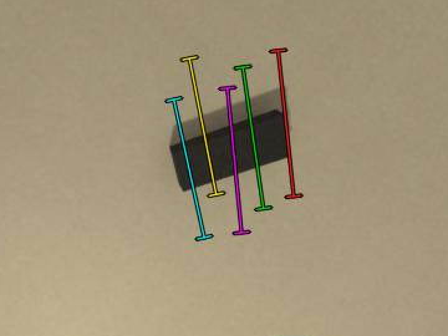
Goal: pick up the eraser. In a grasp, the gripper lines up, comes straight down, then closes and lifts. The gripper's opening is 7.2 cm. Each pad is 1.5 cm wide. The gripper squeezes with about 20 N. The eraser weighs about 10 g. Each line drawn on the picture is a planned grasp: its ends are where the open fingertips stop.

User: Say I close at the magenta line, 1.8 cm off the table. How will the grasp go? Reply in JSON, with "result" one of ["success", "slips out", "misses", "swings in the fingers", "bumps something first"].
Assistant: {"result": "misses"}
